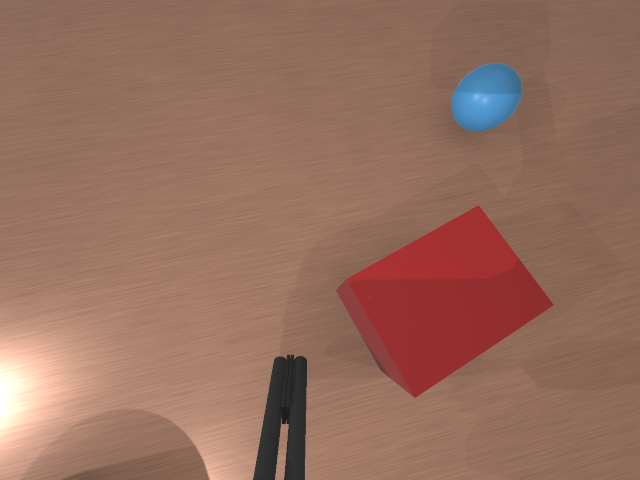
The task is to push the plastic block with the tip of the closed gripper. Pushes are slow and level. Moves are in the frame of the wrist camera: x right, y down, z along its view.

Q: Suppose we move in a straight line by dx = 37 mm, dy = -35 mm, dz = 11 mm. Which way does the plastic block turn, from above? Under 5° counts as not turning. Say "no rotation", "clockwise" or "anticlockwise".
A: clockwise
